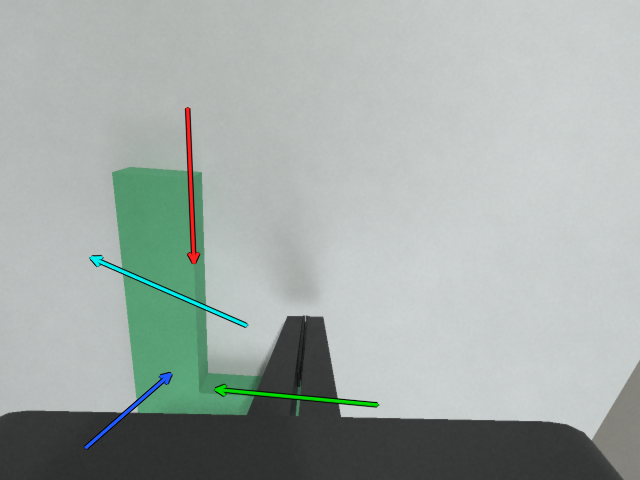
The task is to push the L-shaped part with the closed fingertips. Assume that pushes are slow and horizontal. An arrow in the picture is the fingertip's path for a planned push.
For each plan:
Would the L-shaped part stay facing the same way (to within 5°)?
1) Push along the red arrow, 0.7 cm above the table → Yes.
